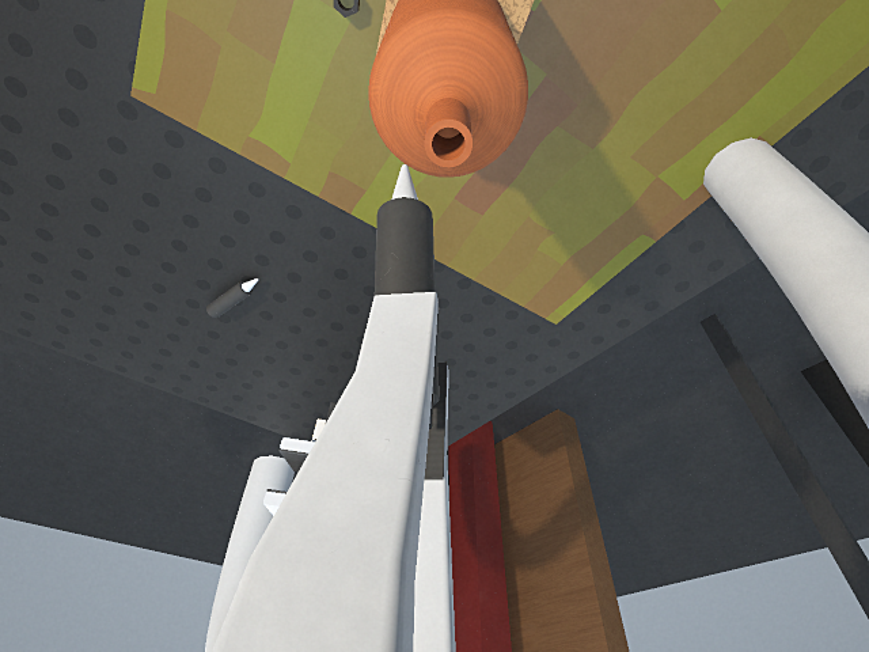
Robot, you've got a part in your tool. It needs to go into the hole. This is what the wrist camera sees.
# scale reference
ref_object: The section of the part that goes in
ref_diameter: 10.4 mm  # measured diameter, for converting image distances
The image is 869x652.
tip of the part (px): [404, 167]
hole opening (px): [448, 144]
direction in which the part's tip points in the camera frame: [-0.03, -0.90, 0.44]
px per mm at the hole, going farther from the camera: 2.9
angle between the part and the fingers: 19°
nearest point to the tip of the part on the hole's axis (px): [448, 164]
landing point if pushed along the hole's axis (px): [407, 147]
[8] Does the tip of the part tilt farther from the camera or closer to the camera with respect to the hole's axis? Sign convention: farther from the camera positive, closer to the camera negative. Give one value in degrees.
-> -19
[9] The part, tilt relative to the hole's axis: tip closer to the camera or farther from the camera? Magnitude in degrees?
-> 19° closer
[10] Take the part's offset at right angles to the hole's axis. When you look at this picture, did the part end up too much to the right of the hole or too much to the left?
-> left
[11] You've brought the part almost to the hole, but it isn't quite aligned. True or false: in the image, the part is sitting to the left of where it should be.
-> True
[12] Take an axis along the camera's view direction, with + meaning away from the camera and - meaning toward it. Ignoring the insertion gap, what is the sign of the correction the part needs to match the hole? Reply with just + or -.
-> -
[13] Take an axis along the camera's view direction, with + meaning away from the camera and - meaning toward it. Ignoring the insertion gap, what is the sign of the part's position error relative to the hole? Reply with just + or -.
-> +
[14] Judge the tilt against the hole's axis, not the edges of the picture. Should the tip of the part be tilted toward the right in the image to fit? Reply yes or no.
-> yes
